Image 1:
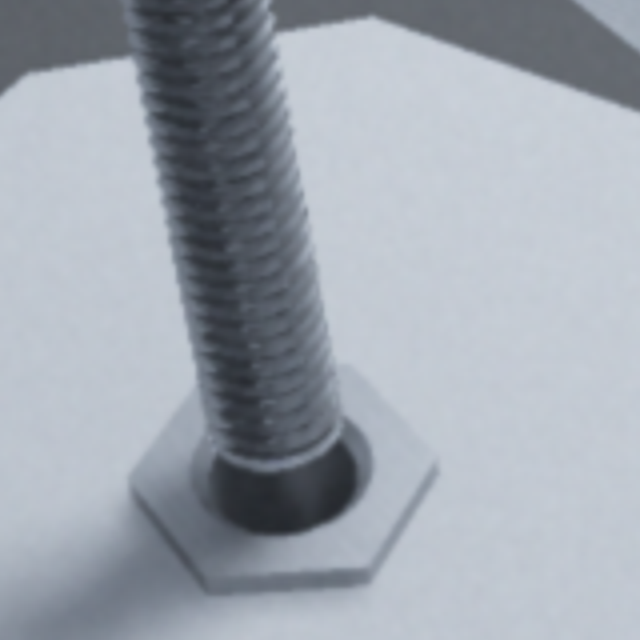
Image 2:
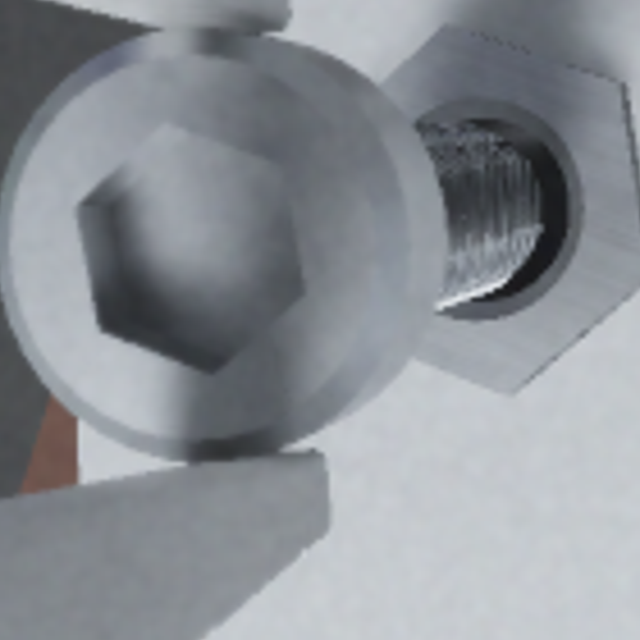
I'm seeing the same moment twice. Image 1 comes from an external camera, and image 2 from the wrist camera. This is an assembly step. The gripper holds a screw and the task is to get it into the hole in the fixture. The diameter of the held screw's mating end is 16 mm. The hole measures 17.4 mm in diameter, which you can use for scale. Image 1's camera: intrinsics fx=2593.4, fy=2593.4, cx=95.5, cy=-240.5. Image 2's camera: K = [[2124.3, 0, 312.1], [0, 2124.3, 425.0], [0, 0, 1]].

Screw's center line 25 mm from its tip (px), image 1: [241, 245]
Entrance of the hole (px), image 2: [475, 209]
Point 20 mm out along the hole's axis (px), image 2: [403, 202]
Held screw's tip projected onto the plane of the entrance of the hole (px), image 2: [478, 212]
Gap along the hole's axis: 5.7 mm
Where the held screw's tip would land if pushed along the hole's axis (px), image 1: [280, 463]
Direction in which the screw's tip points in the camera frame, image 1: [0.18, 0.90, 0.39]
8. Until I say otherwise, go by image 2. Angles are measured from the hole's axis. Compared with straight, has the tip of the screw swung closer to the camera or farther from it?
farther
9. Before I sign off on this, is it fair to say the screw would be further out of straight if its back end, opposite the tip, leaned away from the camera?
No
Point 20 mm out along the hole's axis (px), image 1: [265, 337]
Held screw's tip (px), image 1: [276, 428]
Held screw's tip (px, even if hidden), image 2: [459, 210]
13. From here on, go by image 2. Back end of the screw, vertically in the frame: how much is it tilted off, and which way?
2.6°, down
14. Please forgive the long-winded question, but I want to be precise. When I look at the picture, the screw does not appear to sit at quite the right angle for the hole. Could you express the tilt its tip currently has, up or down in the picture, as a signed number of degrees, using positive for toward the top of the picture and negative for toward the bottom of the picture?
+2.6°
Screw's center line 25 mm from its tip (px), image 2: [400, 219]
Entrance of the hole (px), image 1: [281, 466]
